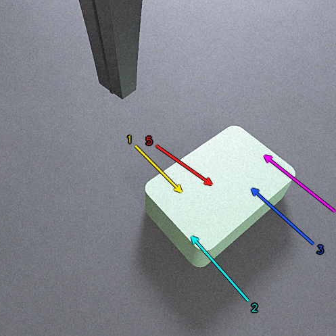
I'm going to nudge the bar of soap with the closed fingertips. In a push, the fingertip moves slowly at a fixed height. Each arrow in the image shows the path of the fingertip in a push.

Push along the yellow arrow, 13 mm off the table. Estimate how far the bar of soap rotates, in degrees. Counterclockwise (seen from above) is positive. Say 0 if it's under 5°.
19
